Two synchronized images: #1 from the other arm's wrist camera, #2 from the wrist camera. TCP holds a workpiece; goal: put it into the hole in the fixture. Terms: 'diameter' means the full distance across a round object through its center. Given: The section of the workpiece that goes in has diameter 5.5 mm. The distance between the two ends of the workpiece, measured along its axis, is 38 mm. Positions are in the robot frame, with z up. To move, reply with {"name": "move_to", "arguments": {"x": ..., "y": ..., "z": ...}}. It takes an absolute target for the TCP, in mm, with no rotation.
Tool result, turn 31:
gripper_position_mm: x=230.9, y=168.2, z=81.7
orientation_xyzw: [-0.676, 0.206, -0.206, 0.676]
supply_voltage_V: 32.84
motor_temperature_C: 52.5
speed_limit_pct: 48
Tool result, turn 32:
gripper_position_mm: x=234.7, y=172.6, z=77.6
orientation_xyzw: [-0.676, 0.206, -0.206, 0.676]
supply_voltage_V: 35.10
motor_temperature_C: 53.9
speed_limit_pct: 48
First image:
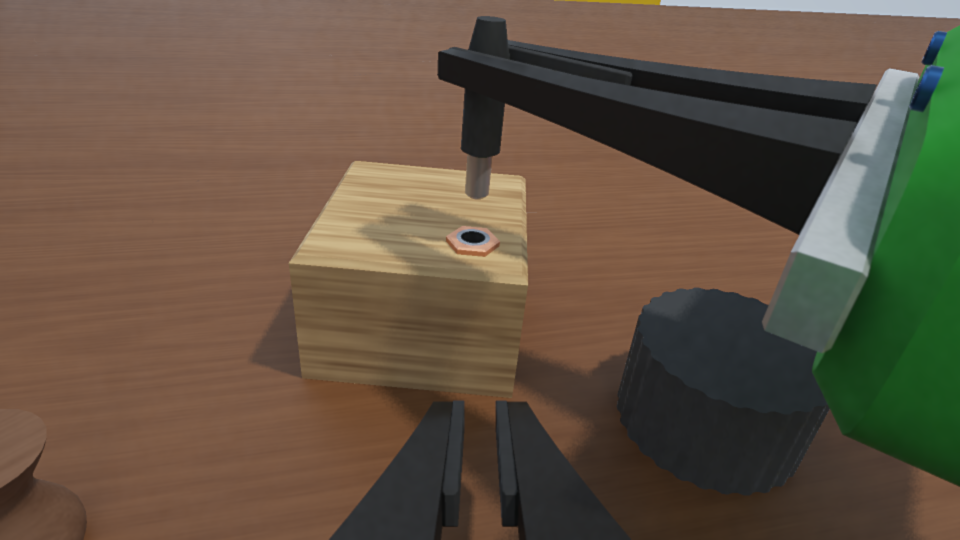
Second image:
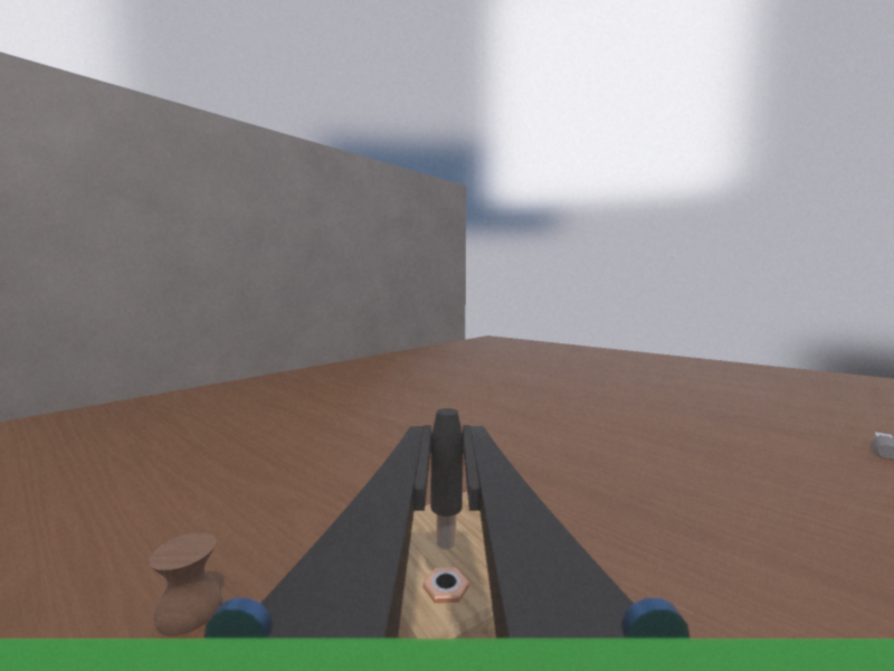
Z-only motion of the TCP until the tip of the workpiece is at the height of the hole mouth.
{"name": "move_to", "arguments": {"x": 234.7, "y": 172.6, "z": 66.8}}
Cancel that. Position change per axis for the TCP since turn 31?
x=3.8, y=4.4, z=-4.1
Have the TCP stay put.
{"name": "move_to", "arguments": {"x": 234.7, "y": 172.6, "z": 77.6}}
